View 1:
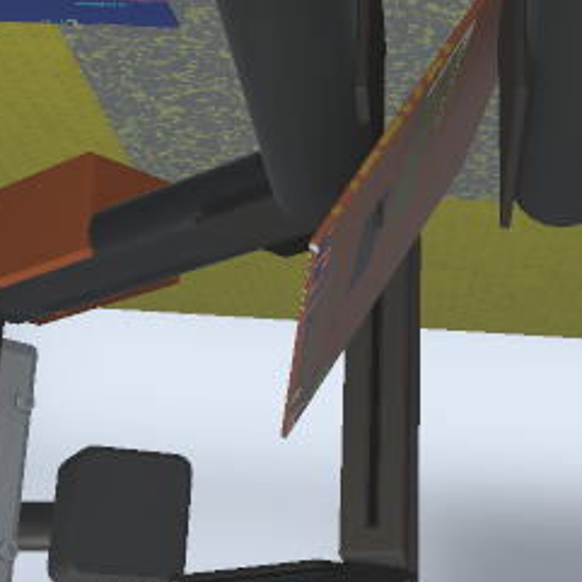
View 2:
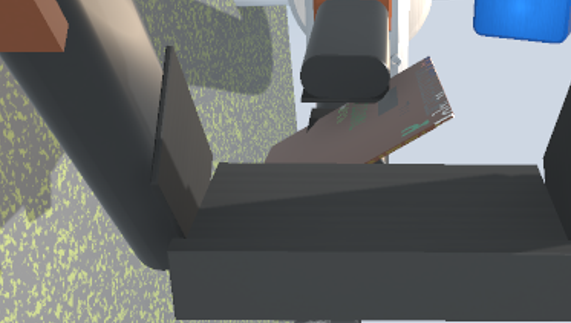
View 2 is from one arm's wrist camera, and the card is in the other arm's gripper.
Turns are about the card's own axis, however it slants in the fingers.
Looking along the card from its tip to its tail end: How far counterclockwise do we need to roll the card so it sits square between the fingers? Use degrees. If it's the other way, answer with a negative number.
-30

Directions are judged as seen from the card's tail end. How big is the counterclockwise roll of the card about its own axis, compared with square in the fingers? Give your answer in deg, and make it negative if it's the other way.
-30

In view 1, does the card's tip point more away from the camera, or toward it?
away

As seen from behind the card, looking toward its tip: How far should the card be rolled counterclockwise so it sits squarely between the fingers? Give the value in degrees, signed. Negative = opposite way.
30

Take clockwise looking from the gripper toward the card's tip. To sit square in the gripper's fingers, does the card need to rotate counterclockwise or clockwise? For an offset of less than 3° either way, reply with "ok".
counterclockwise
